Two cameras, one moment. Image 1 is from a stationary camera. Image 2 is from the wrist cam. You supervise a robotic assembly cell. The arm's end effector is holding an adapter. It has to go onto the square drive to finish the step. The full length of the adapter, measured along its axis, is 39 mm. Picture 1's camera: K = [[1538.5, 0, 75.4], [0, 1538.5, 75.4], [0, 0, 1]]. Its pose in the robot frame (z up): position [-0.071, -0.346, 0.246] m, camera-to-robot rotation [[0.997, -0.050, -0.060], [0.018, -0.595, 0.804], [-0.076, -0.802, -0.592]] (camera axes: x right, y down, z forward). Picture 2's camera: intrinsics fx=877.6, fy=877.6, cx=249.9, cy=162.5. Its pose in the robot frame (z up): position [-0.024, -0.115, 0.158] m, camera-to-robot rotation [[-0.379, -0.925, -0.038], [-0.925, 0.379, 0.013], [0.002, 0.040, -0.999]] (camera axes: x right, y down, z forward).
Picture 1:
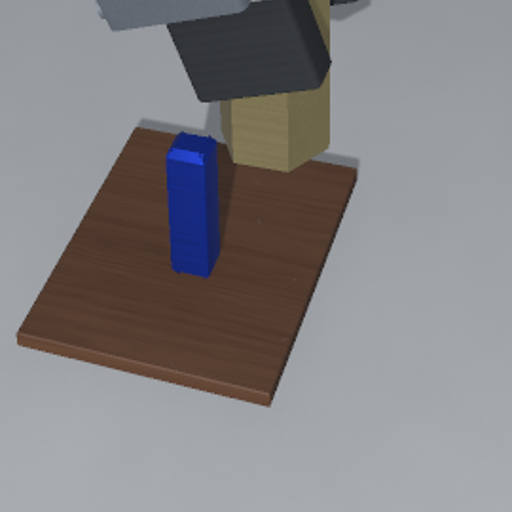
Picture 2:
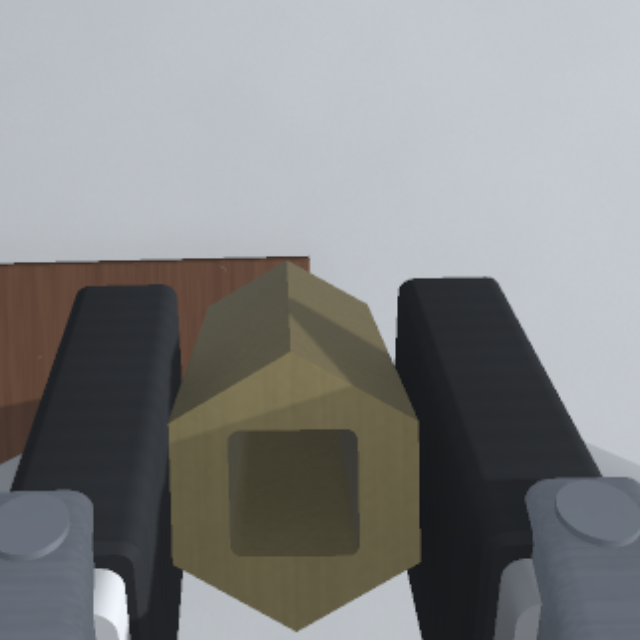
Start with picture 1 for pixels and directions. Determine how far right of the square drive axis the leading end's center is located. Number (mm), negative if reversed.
17.5
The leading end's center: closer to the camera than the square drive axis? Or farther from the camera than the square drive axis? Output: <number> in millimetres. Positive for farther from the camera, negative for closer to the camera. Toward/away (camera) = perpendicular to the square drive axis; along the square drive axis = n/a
-33.5
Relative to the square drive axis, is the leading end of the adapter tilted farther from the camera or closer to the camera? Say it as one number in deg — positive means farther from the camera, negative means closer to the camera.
-2
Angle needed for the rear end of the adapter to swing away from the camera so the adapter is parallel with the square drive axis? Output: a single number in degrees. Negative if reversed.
-2
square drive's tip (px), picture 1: [191, 142]
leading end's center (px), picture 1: [274, 140]
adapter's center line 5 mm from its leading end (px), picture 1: [274, 119]
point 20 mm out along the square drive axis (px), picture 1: [188, 71]
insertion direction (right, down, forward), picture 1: [0.08, 0.80, 0.59]
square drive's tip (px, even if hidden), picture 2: [111, 483]
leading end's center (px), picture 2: [288, 349]
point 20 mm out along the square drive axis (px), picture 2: [88, 545]
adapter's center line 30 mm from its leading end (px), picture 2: [292, 447]
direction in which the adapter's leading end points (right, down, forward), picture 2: [0.03, -0.07, 1.00]
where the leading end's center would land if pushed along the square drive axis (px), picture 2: [280, 304]
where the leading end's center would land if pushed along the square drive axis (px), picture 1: [274, 243]
